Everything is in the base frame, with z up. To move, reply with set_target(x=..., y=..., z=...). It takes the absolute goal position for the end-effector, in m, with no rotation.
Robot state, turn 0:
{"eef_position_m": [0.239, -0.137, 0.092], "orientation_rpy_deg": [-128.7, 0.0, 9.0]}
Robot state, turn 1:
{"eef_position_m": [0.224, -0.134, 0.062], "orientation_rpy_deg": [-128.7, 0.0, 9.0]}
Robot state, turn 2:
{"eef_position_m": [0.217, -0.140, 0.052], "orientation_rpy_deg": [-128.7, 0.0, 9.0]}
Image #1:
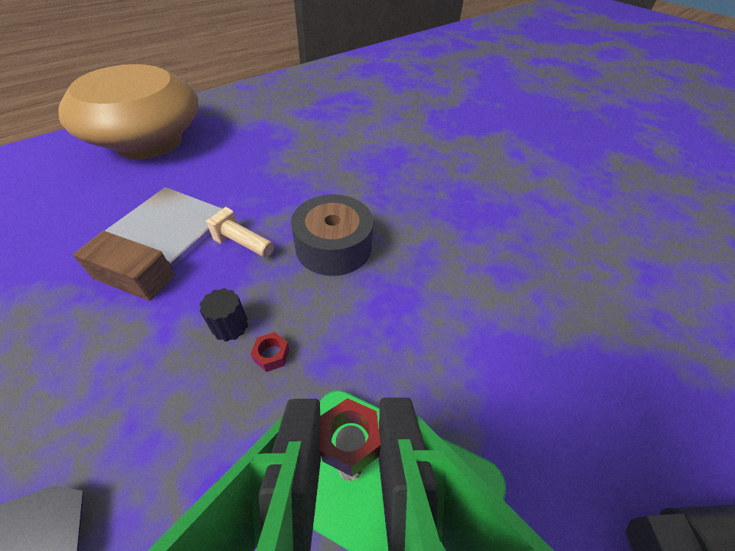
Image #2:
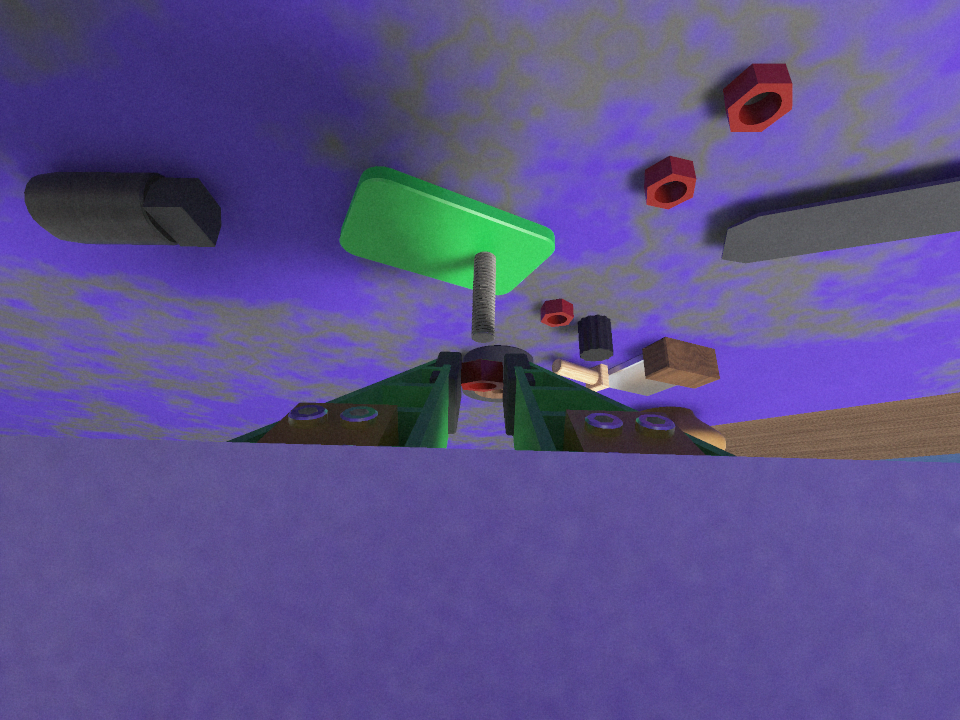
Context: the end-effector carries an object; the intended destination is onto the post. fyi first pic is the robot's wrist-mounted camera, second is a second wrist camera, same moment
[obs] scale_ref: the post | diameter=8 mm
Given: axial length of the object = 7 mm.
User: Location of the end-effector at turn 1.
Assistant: [0.224, -0.134, 0.062]
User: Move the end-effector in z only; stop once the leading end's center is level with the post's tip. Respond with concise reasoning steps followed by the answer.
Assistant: Now at [0.217, -0.140, 0.052]
Move by [0.000, 0.000, -0.011]
x: 0.217 + 0.000 = 0.217
y: -0.140 + 0.000 = -0.140
z: 0.052 - 0.011 = 0.041
Answer: set_target(x=0.217, y=-0.140, z=0.041)
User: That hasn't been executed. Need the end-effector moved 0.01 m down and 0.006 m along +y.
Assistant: set_target(x=0.217, y=-0.134, z=0.042)
